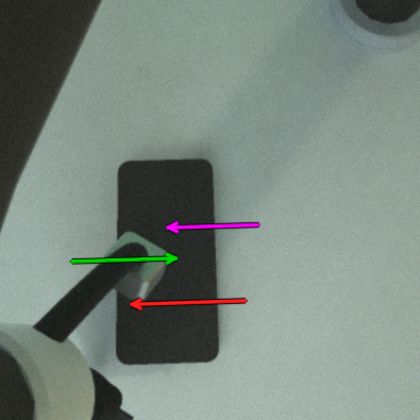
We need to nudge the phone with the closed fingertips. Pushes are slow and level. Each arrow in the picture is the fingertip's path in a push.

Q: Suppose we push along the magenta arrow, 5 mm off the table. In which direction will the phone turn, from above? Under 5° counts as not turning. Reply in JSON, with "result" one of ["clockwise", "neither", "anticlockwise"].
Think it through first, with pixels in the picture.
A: The push goes from (258, 224) to (168, 227).
In the picture, it goes mostly left.
The center of mass is at (166, 257).
The push's line passes above the center of mass.
Pushing left, above the center of mass, turns it counterclockwise.
Answer: {"result": "anticlockwise"}
